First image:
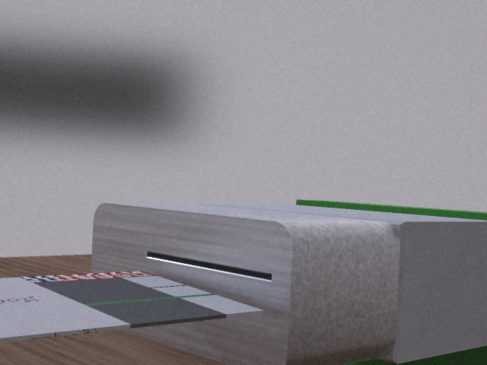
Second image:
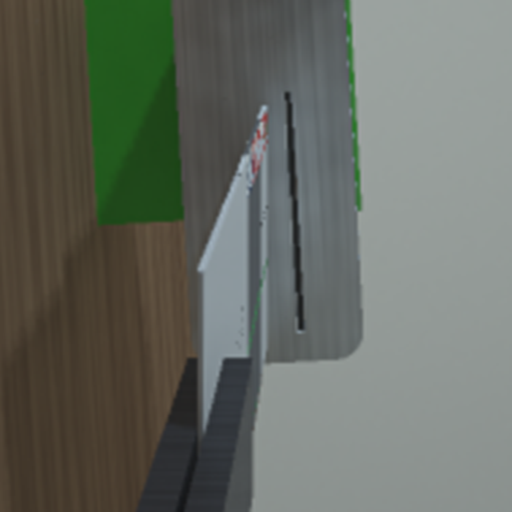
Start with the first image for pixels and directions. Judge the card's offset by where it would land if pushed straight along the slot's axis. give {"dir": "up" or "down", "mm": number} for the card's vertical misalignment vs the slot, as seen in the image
{"dir": "down", "mm": 7}
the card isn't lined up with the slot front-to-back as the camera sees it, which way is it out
forward, toward the camera
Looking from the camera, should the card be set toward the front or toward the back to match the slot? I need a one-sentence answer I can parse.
It should be set toward the back.
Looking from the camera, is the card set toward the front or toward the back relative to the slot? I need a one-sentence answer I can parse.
It is set toward the front.
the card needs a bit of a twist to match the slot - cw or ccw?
ccw
